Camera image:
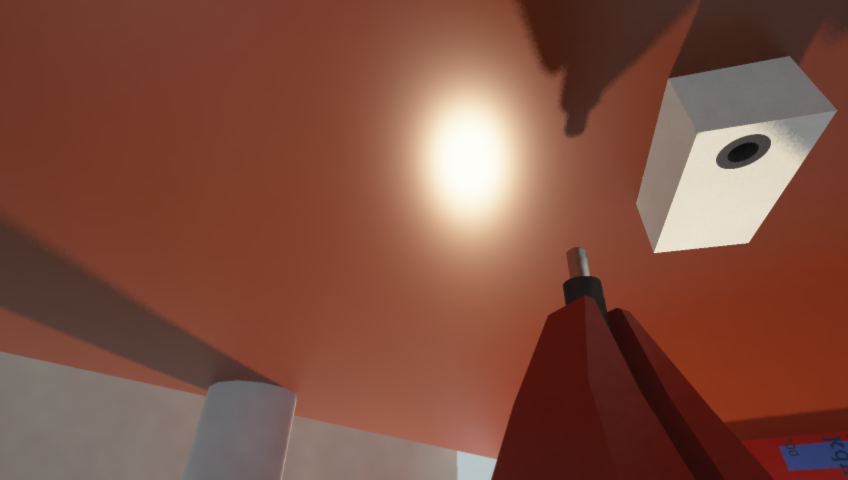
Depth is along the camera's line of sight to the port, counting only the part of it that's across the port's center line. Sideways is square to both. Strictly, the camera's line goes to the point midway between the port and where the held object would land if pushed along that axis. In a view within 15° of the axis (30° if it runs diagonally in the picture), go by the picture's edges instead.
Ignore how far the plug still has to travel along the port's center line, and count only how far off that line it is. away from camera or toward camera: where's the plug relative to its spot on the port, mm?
away from camera, 12.2 mm
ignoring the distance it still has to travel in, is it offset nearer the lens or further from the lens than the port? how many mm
further from the lens, 12.2 mm
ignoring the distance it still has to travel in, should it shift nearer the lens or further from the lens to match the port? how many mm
nearer the lens, 12.2 mm
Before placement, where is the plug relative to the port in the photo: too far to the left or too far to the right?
It's too far to the left.
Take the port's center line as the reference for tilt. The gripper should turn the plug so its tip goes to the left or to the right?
So the tip goes to the left.
